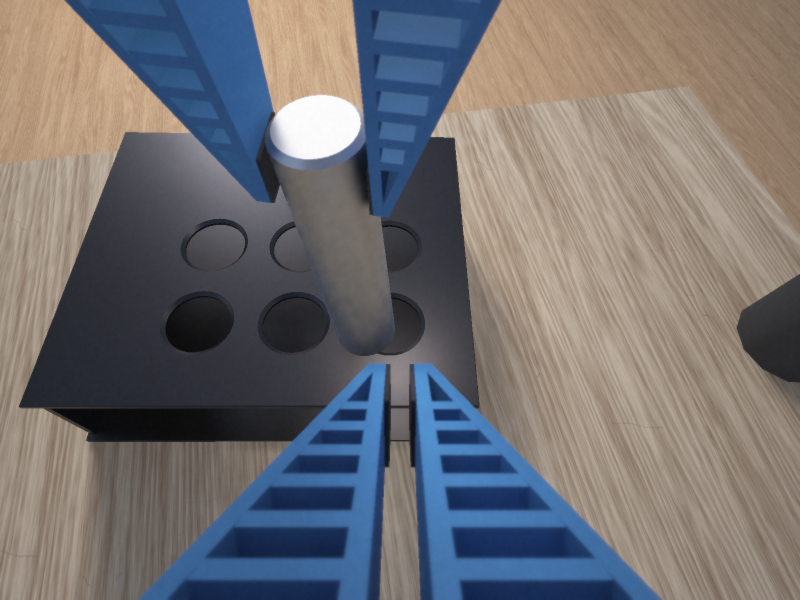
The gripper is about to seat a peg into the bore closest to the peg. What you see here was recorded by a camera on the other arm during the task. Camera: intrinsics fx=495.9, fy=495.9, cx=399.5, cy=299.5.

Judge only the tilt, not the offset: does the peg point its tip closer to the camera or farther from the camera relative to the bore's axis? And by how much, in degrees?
farther, 1°
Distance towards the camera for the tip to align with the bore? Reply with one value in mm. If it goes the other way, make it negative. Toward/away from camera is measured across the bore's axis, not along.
-6.7
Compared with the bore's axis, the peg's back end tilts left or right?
left
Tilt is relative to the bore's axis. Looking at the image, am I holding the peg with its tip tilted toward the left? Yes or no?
No
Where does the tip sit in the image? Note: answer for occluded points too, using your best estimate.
(366, 330)
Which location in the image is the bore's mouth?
(389, 322)
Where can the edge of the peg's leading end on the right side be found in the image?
(391, 329)
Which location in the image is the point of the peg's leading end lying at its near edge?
(366, 353)
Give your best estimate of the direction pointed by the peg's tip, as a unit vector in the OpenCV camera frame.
[0.05, 0.49, 0.87]
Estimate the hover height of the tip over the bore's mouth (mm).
4.9 mm
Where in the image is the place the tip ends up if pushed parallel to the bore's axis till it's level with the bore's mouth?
(366, 335)
